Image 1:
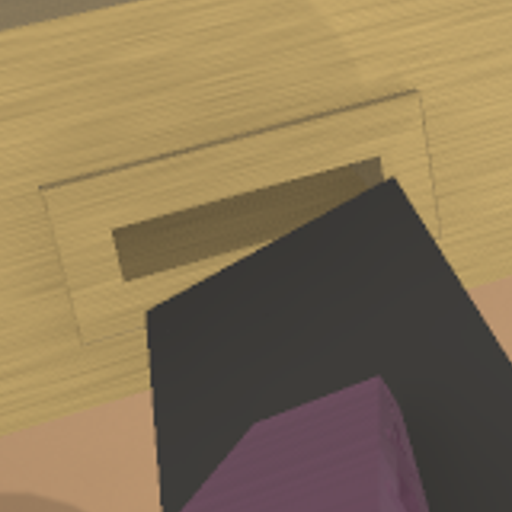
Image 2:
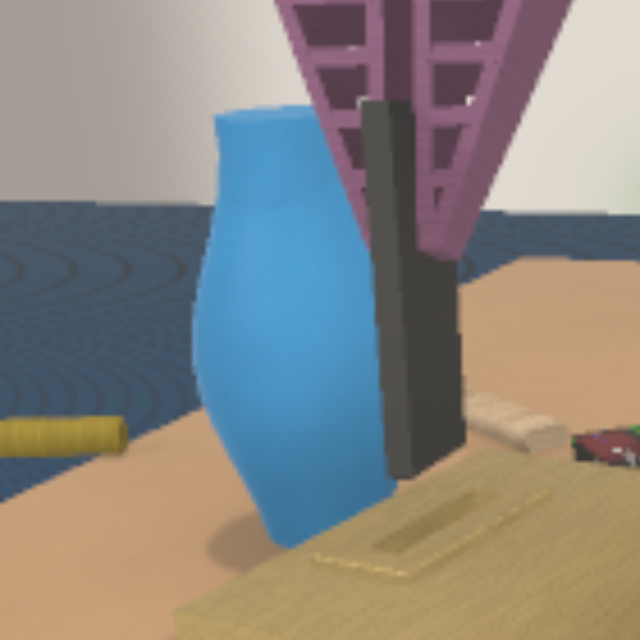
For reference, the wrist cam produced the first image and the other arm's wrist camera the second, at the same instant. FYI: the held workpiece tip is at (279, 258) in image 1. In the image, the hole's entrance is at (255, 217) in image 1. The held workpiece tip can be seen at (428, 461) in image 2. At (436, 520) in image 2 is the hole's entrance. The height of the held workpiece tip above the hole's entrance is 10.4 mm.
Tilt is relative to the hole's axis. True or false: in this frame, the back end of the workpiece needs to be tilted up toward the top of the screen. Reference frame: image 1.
True
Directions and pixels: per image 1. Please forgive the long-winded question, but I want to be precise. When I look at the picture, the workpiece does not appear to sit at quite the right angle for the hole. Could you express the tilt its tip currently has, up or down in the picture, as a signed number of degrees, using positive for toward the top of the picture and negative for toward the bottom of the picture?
+4°
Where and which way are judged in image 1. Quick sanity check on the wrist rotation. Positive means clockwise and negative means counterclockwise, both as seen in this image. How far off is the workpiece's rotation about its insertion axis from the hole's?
-17°
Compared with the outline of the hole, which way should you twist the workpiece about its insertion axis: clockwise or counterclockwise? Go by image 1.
Twist it clockwise.
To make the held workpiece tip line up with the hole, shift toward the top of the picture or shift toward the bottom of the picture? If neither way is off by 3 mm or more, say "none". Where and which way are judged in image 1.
none
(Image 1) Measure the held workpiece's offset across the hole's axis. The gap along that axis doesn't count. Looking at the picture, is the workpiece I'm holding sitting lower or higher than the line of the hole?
lower
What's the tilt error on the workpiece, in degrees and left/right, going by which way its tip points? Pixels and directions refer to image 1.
6° right
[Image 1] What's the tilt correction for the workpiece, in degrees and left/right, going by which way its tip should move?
6° left
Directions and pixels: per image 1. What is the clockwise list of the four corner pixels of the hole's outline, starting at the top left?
(110, 229), (380, 155), (388, 206), (123, 282)
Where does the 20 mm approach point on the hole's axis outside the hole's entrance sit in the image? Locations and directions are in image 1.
(302, 291)
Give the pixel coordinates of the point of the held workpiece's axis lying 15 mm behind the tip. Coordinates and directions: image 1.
(304, 333)
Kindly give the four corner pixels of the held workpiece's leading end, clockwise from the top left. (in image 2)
(386, 479), (442, 444), (466, 444), (413, 479)
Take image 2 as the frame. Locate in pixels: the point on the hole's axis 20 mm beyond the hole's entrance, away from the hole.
(427, 404)
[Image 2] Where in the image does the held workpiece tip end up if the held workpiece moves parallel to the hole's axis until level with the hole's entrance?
(433, 520)
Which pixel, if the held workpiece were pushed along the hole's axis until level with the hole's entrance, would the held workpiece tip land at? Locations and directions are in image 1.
(256, 222)
